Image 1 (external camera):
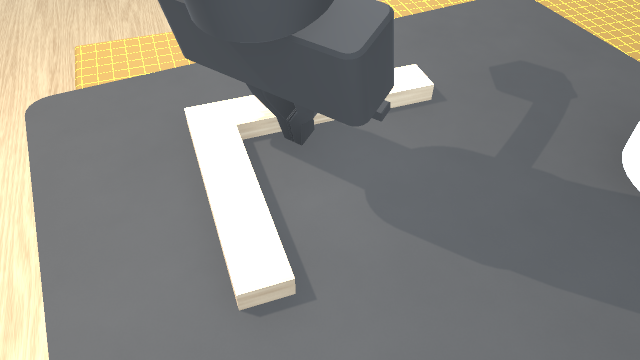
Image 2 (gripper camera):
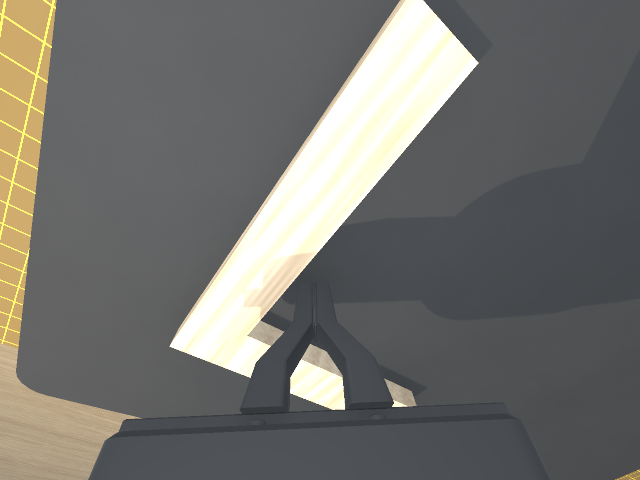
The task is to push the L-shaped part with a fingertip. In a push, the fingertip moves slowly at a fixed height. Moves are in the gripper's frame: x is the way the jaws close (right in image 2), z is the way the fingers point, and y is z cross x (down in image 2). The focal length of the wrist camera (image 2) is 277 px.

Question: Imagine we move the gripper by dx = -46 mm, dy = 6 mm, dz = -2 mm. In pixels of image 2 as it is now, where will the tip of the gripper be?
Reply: [214, 306]

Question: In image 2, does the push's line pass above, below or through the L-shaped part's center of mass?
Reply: Above it

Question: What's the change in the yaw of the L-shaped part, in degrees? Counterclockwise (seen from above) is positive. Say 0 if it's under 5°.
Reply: 16
